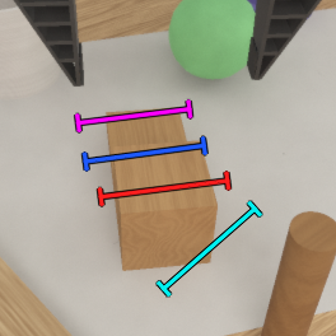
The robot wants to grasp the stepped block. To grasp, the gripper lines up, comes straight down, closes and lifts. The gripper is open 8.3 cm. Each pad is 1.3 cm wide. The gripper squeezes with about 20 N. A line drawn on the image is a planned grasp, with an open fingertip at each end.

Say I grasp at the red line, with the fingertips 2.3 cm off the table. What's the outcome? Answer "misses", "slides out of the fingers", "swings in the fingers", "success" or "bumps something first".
success
